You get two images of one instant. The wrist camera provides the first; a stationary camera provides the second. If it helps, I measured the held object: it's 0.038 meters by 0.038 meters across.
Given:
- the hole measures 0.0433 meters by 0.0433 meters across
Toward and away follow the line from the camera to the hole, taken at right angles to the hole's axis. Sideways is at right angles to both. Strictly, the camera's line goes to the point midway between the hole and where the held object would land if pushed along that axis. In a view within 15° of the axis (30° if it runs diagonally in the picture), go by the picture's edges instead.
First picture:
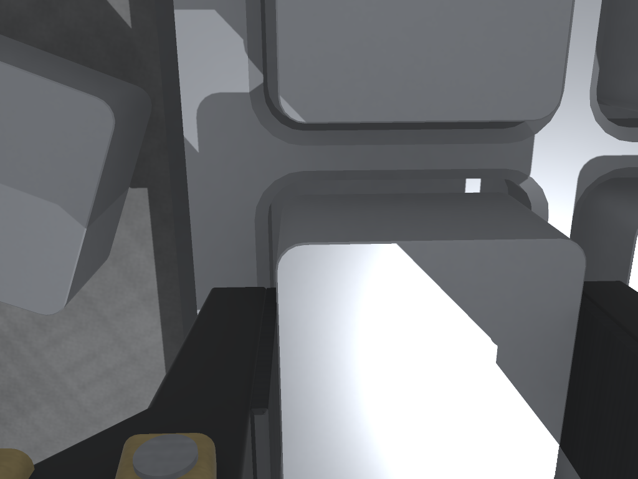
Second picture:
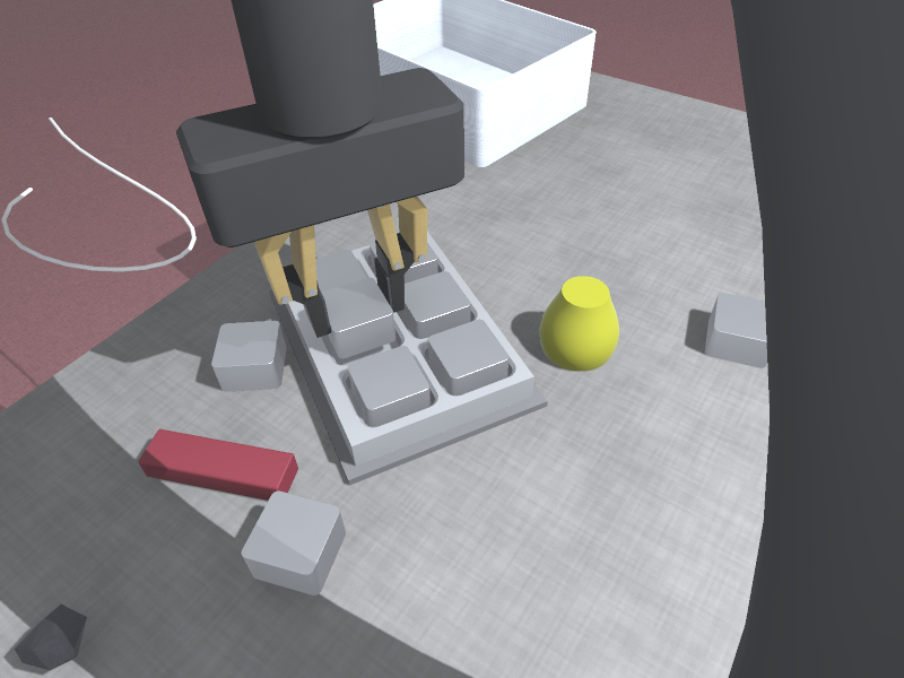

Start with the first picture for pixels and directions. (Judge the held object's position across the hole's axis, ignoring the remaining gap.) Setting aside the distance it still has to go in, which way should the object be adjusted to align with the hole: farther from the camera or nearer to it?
Farther
